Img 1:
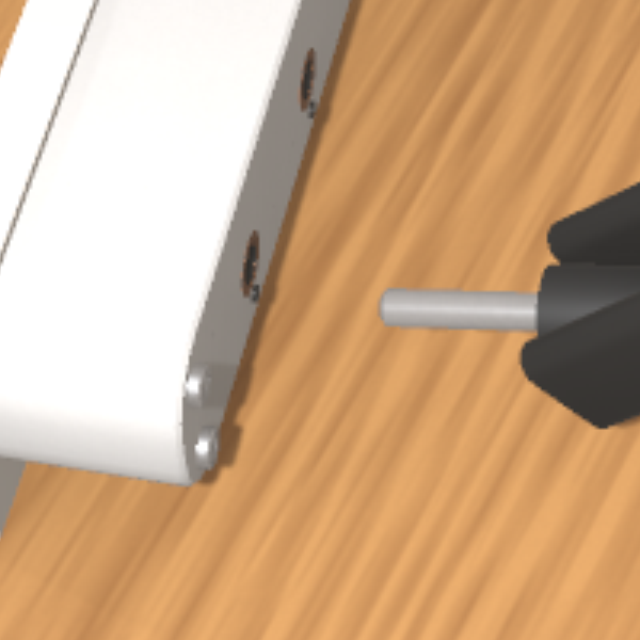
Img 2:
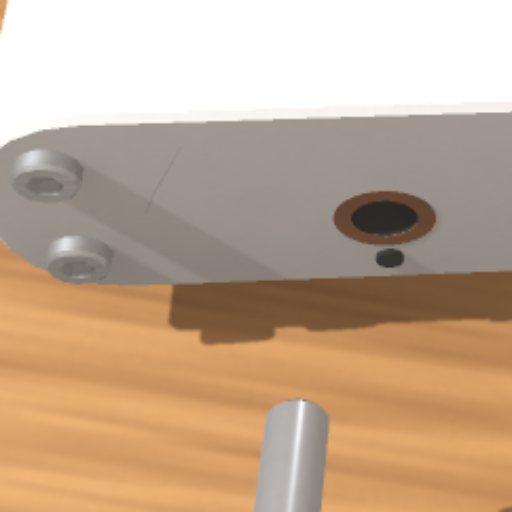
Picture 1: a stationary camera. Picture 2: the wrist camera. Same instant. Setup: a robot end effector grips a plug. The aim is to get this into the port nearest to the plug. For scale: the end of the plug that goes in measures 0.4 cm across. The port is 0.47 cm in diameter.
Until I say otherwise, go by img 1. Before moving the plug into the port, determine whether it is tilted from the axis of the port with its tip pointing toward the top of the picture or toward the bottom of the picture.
down

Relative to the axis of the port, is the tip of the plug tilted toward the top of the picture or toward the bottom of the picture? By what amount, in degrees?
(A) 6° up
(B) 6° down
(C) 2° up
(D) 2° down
B

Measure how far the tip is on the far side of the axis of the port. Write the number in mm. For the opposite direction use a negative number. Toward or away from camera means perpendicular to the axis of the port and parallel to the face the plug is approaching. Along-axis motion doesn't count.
-4.8

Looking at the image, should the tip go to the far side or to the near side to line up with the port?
far side

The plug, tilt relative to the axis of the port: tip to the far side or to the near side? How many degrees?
10° to the far side

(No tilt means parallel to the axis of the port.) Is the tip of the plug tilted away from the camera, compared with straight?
Yes
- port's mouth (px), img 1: (250, 264)
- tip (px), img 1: (383, 307)
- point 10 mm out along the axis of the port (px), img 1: (342, 277)
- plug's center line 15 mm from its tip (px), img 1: (521, 311)
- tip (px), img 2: (298, 412)
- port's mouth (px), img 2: (384, 218)
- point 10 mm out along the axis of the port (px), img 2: (380, 347)
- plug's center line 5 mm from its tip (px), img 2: (291, 479)
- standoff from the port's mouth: 15.6 mm
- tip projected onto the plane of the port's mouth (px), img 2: (312, 202)
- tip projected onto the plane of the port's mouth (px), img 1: (237, 285)

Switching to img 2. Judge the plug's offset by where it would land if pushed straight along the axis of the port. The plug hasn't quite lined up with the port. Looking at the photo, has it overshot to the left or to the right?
It has overshot to the left.

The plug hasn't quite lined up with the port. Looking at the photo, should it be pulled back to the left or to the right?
It should be pulled back to the right.
